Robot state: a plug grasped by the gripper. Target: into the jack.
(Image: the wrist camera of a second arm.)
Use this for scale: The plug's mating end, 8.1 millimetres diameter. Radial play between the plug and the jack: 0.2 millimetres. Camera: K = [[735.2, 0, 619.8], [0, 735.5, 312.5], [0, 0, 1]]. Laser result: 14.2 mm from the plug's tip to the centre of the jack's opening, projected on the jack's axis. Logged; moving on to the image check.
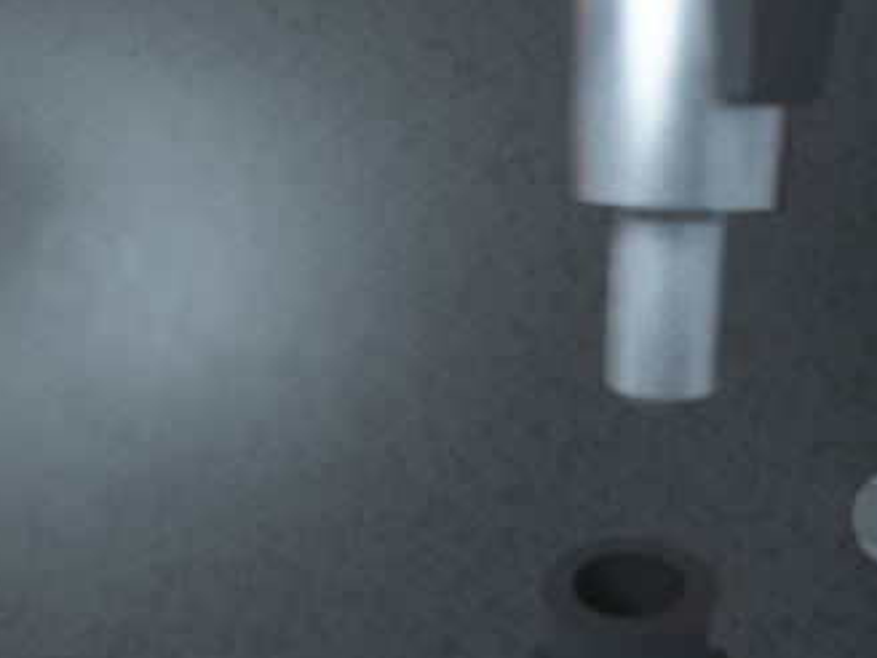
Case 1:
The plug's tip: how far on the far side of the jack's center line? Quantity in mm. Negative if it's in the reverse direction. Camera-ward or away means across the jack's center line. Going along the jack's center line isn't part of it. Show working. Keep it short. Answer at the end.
Tip at (660, 396), jack at (629, 583)
Gap along the axis ≈ 14.2 mm
Pushed straight in, it lands at (657, 574)
Its miss has a component of 8.9 px away from the camera
Scale that way ≈ 7.61 px/mm
Offset = 8.9 / 7.61 = 1.2 mm
Answer: +1.2
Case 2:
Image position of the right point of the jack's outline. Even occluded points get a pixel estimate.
(686, 584)
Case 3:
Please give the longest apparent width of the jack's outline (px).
115 px
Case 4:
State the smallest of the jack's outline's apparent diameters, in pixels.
66 px
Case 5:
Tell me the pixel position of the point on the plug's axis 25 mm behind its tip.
(680, 26)
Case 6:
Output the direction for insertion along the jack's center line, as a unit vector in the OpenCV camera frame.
[0.00, 0.98, 0.22]
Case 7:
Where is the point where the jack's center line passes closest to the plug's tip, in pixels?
(630, 401)
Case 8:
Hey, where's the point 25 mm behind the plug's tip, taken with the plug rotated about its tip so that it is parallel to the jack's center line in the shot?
(665, 26)
